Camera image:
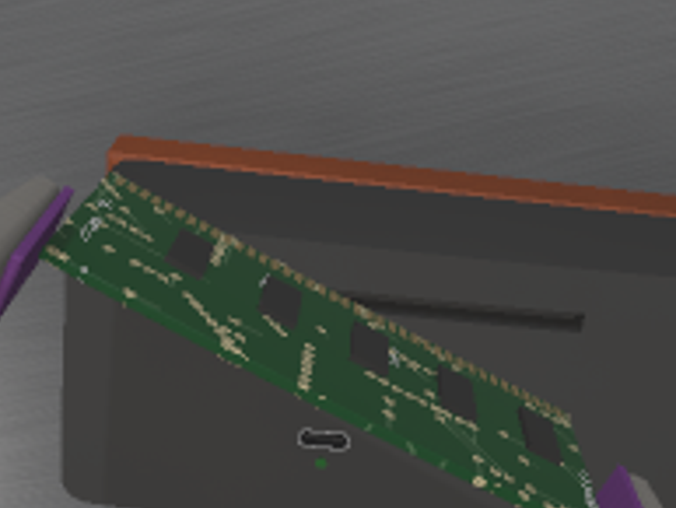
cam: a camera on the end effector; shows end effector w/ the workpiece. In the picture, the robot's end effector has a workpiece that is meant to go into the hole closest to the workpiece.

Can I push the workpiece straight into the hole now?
Not yet. Swing the workpiece's rear end 2° away from the camera, pivoting on its leading end. Roll it 22° counterclockwise, as seen from its rear end. Move the workpiece 5.9 mm away from the camera. Then push it straight in.

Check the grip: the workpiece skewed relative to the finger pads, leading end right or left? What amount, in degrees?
3° right
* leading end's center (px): (342,301)
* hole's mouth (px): (341,300)
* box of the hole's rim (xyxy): [95, 262, 584, 332]
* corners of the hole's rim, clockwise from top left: (96,262), (584,313), (580,332), (95,281)
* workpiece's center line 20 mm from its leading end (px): (338,352)
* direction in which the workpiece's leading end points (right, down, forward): [0.03, -0.22, 0.98]
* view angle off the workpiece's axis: 20°
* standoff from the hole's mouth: 14.8 mm
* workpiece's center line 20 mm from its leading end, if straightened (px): (343,357)
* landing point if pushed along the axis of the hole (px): (342,267)
